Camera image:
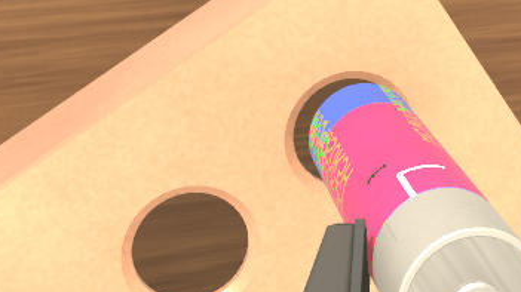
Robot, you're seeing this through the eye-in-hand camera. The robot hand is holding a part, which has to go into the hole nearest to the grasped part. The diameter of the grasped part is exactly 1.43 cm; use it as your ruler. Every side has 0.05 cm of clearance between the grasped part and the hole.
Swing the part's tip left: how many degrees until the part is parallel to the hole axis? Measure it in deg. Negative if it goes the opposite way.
0.0

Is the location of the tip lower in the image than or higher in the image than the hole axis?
Higher

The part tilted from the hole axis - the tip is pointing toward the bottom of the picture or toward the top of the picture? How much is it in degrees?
0.0°

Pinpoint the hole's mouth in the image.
[351, 136]

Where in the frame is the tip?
[361, 134]

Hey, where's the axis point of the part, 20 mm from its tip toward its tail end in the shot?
[396, 188]

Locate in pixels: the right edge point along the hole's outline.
[405, 131]

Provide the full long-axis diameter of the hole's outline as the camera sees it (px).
115

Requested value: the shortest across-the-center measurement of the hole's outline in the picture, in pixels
105

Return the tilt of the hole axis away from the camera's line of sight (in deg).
21.5

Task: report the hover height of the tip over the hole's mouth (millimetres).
3

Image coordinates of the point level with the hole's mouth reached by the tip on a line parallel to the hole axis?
[357, 127]

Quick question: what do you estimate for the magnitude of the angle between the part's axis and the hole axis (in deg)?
0.0
